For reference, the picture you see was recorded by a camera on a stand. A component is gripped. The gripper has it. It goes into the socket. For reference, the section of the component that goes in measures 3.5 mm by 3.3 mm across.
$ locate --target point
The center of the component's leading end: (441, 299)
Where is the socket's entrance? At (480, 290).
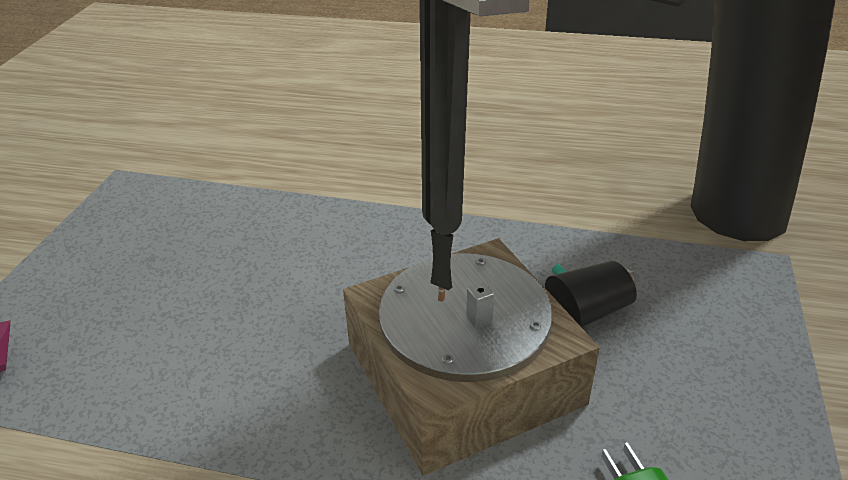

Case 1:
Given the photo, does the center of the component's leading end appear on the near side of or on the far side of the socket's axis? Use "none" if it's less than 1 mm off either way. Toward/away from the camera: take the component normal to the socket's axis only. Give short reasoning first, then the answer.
Bottom at (441, 299), socket at (480, 290)
Gap along the axis ≈ 1.9 mm
Pushed straight in, it lands at (441, 302)
Its miss has a component of 13.4 px to the near side
Scale that way ≈ 1.32 px/mm
Offset = 13.4 / 1.32 = 10.2 mm
Final answer: Near side

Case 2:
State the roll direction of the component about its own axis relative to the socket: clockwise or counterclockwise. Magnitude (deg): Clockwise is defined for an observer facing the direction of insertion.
Hard to tell from this view: probably between 17° counterclockwise and 69° counterclockwise. I'd look again from closer, or from another side.

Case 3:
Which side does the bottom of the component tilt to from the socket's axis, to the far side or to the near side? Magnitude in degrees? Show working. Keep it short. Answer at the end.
If it were straight, the component would be seen about 47° from end-on
It's seen about 56° from end-on
Its rear end leans 56 - 47 = 9° to the far side, so its bottom points to the near side
Final answer: 9° to the near side

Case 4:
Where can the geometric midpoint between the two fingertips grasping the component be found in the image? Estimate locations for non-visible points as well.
(441, 228)

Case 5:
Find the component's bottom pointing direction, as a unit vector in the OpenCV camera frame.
[0.00, 0.87, 0.49]

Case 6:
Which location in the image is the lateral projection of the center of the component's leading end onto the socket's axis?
(480, 287)
